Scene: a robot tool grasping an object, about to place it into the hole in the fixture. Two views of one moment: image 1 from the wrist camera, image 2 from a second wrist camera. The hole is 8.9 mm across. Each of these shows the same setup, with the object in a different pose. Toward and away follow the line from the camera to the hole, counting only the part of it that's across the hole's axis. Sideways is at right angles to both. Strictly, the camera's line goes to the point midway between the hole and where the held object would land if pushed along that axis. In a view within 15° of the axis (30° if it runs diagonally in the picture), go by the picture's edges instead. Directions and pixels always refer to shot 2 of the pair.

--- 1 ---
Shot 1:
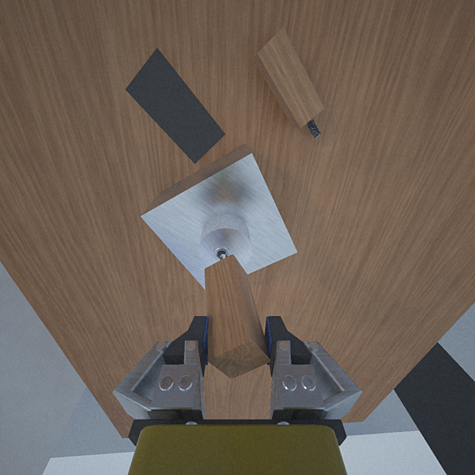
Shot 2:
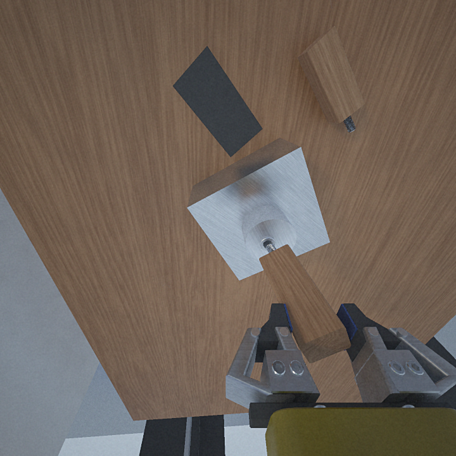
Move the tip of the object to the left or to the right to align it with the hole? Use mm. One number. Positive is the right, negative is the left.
-1.2

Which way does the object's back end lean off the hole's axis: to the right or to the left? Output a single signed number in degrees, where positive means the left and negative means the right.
-5

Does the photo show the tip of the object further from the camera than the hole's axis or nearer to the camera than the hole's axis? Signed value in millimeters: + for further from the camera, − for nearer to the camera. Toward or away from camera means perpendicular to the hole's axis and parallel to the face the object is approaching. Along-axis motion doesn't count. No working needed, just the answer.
2.0
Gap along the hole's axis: 2.1 mm

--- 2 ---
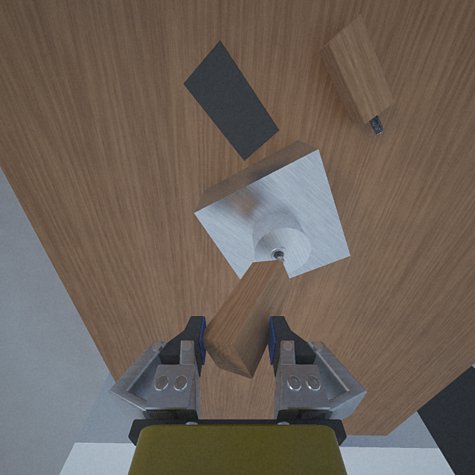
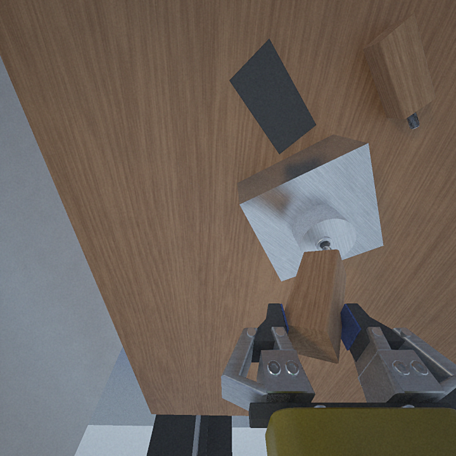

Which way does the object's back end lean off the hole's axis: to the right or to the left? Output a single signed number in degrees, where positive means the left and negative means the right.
24

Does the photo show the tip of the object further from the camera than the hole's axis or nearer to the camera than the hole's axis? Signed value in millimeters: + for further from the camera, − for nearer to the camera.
2.9
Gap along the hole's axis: 3.1 mm

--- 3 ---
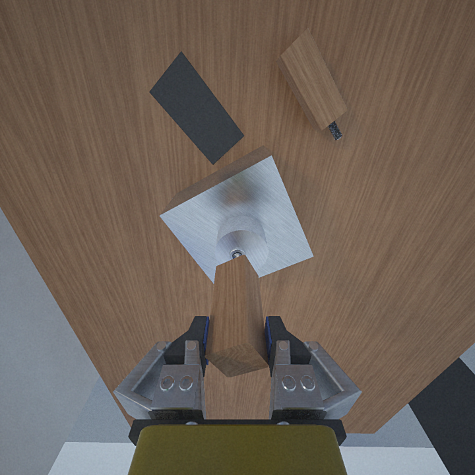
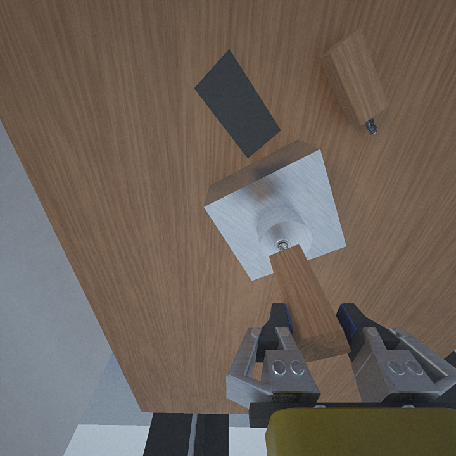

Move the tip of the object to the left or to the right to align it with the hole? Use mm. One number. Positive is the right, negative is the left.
0.0

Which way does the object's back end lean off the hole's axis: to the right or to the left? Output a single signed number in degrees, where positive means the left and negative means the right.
0

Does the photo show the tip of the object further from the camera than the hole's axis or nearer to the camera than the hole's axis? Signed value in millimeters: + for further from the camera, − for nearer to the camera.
0.0
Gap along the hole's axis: 0.6 mm

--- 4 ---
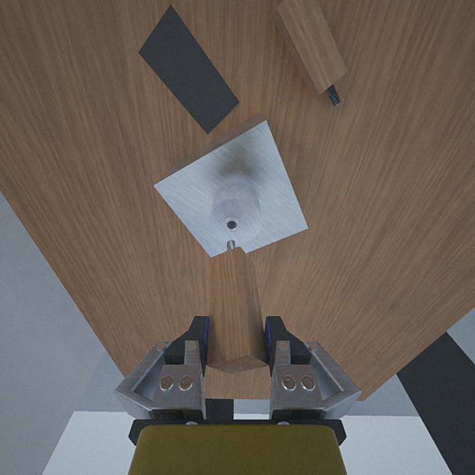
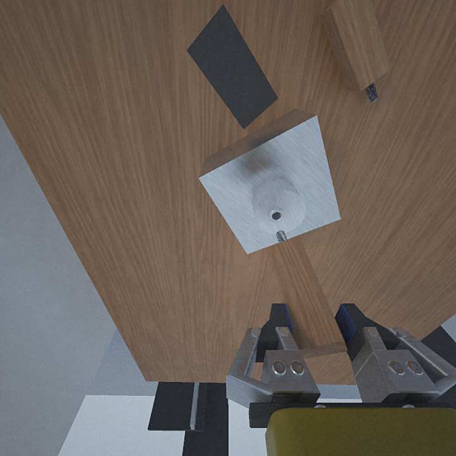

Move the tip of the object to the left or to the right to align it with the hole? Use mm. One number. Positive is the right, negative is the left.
2.2

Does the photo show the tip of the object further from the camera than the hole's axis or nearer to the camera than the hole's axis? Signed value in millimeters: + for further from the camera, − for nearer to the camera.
4.7
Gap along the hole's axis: 19.6 mm
